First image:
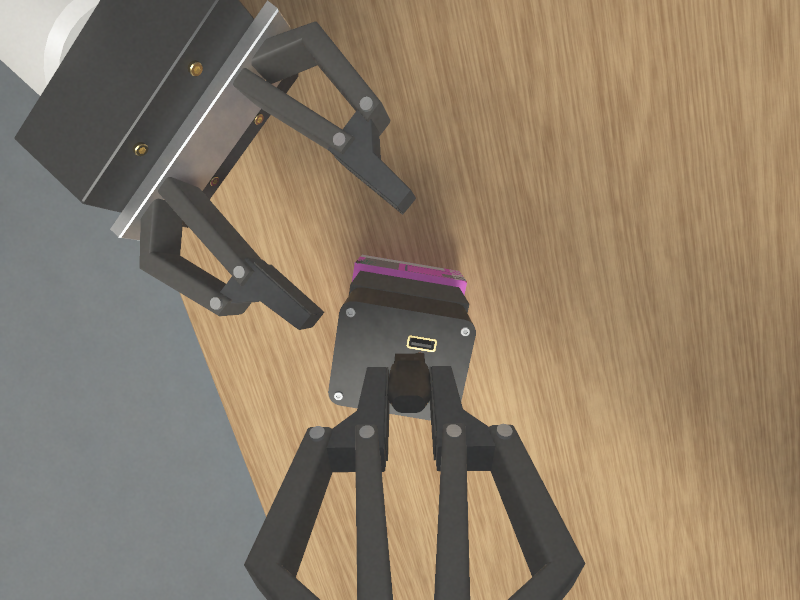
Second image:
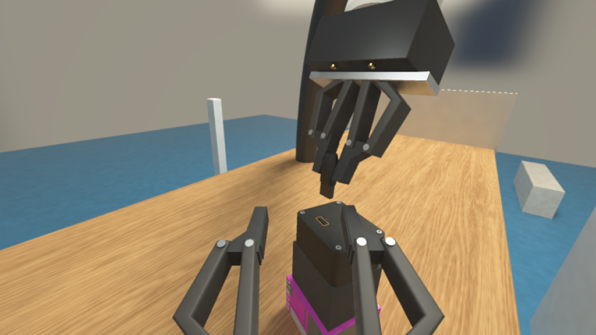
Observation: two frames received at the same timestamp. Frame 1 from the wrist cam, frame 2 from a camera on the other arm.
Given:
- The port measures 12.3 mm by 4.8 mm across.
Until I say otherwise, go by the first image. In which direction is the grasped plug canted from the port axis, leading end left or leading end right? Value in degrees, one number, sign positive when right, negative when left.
1
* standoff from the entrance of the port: 29 mm
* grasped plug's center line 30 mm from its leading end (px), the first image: [409, 393]
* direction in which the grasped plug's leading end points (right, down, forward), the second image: [-0.06, 0.93, 0.35]
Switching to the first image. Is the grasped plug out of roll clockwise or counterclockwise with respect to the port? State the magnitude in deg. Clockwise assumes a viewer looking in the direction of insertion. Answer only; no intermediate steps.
counterclockwise, 11°
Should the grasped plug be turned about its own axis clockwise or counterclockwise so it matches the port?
clockwise
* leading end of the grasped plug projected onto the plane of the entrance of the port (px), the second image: [323, 225]
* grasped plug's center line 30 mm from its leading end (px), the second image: [330, 162]
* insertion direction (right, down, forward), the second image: [-0.03, 0.93, 0.37]
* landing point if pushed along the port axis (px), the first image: [409, 336]
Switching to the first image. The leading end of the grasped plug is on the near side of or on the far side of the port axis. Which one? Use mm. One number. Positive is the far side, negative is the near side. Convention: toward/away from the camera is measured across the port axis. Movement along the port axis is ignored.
-4
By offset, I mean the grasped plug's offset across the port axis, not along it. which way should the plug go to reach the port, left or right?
right
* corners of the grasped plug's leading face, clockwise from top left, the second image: [319, 194], [322, 192], [333, 198], [329, 199]
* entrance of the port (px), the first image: [421, 343]
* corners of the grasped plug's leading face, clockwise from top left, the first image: [394, 353], [424, 352], [424, 363], [395, 363]
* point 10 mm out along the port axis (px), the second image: [323, 211]
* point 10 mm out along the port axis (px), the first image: [422, 350]
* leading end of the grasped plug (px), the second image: [326, 196]
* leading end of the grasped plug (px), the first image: [409, 358]
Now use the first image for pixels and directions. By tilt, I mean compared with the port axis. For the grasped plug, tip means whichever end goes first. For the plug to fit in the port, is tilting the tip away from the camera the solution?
Yes
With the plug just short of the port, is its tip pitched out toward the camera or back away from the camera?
Out toward the camera
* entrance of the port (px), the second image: [322, 221]
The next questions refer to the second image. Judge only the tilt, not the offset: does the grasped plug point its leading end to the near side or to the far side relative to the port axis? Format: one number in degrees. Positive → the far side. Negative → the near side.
-1
